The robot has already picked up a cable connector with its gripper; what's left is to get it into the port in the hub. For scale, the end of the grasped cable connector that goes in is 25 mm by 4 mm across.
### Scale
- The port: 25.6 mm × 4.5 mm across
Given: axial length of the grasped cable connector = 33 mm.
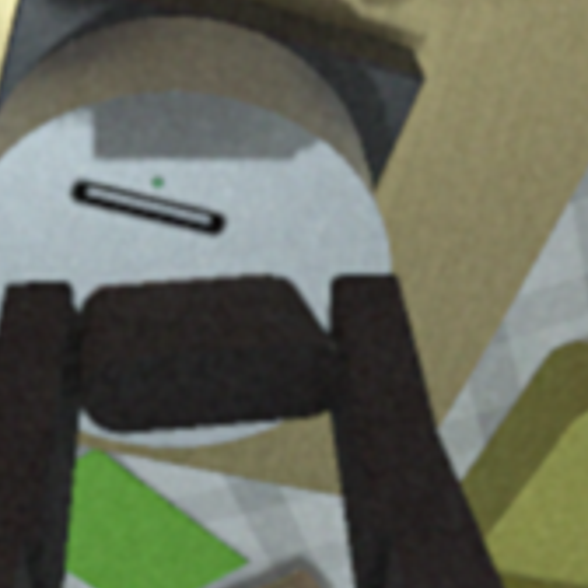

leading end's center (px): [184, 291]
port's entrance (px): [149, 207]
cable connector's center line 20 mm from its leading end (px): [201, 344]
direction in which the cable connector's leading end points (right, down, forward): [-0.11, -0.32, 0.94]
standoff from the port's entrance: 30.0 mm
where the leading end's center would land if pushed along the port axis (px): [183, 178]
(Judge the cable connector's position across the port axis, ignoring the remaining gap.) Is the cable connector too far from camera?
No
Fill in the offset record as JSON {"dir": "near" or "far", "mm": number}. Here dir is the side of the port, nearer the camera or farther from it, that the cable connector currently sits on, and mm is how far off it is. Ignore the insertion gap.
{"dir": "near", "mm": 5.7}
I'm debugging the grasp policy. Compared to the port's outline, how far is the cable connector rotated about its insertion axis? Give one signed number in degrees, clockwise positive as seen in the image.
-18°
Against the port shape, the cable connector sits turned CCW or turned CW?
CCW
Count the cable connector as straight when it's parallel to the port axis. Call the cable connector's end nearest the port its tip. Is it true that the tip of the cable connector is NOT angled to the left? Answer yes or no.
no
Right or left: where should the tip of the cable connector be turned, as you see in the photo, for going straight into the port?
right
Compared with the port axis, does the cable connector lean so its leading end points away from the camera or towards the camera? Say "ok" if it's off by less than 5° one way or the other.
away
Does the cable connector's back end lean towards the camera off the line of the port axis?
yes
